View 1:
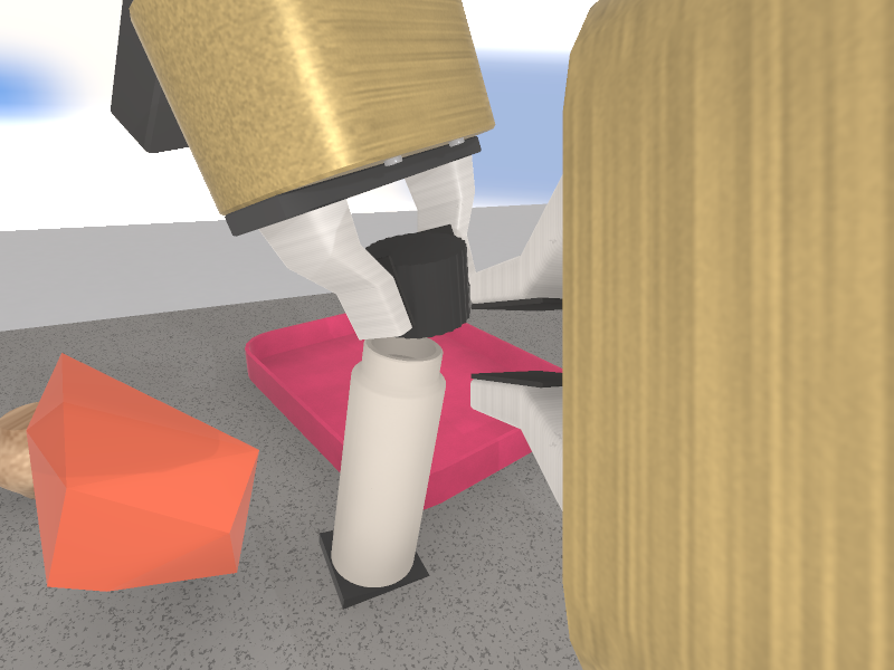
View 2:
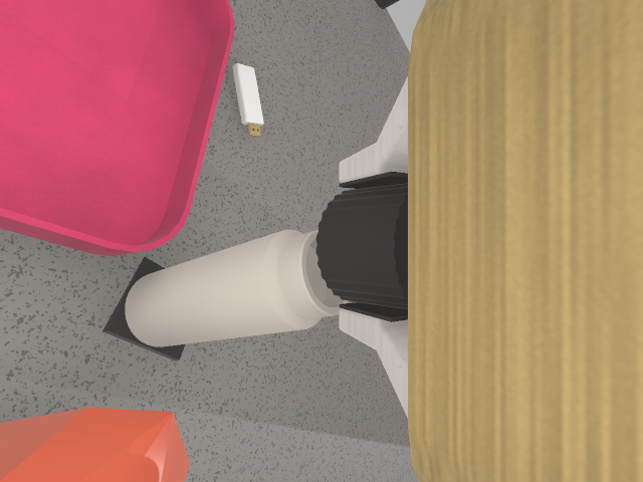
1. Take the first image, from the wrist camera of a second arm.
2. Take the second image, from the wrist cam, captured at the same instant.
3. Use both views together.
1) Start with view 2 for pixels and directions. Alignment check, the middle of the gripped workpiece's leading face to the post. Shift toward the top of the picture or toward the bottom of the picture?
down

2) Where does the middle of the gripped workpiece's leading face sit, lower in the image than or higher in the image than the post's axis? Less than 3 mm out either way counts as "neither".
higher

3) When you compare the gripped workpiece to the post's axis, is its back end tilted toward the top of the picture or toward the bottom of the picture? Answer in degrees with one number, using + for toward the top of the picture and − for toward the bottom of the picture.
-12

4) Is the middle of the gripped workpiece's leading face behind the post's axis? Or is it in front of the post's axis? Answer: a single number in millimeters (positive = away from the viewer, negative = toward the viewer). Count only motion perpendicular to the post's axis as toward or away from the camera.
2.1

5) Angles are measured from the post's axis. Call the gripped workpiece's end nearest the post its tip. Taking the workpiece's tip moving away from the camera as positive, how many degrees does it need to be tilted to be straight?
-9°
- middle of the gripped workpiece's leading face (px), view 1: (421, 315)
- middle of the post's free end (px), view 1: (404, 345)
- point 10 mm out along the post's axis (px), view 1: (408, 318)
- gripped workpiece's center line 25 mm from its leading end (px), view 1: (414, 247)
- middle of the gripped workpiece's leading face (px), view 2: (354, 245)
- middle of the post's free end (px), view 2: (328, 271)
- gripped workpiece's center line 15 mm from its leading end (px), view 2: (396, 245)
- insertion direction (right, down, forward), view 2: [-0.80, 0.22, 0.56]
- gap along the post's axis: 10.2 mm
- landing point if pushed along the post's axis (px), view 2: (327, 252)
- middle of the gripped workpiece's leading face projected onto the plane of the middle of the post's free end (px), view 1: (417, 342)
